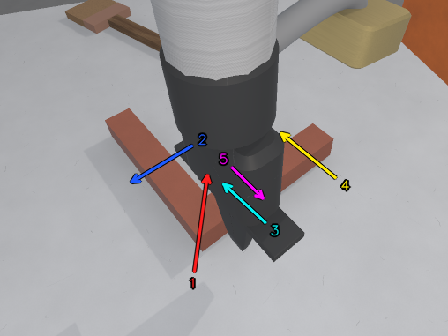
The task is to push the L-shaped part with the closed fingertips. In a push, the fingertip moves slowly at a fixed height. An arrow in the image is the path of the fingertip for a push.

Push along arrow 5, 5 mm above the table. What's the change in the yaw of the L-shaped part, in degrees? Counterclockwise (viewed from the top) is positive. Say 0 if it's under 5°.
-8
